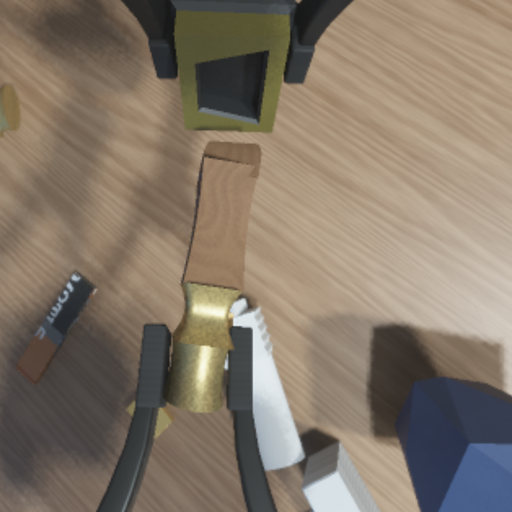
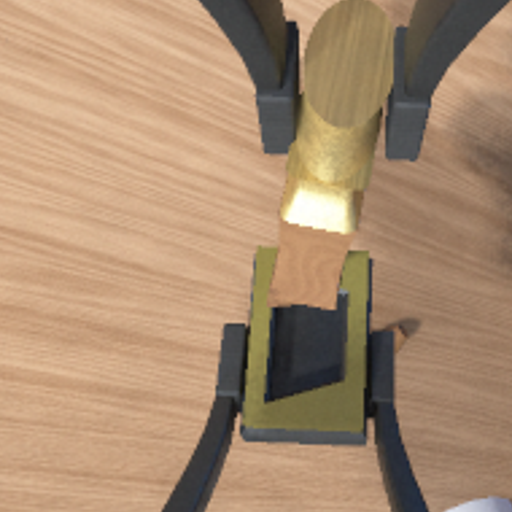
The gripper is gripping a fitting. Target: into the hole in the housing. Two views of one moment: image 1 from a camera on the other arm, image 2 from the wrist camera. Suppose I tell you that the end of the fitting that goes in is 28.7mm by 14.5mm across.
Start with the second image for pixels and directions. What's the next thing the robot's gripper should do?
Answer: Swing the fitting's tail end 7 degrees left and 11 degrees to the near side, pivoting on its tip. Twist it 7 degrees counterclockwise, as seen from its tail end. Shift the fitting 1.2 mm left and 12.9 mm to the near side. Then guide it straight in.
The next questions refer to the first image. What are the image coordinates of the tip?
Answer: (228, 153)
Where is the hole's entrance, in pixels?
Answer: (230, 90)
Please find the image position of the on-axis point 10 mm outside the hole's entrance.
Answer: (229, 121)
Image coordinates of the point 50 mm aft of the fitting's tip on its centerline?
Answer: (201, 339)
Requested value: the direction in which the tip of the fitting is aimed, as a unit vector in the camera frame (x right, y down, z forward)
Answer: [0.14, -0.95, 0.29]
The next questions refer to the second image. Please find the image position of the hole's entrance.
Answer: (308, 333)
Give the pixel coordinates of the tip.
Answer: (309, 263)
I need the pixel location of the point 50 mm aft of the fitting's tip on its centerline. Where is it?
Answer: (339, 117)
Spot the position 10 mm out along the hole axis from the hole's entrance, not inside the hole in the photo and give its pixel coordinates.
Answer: (307, 322)
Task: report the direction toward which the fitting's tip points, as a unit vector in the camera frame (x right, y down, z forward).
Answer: [-0.15, 0.50, 0.85]
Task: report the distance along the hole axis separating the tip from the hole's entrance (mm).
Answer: 12.7 mm
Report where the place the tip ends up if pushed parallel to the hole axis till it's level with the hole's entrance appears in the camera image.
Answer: (310, 281)
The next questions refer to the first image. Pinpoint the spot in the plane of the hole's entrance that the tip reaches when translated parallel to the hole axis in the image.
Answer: (230, 116)
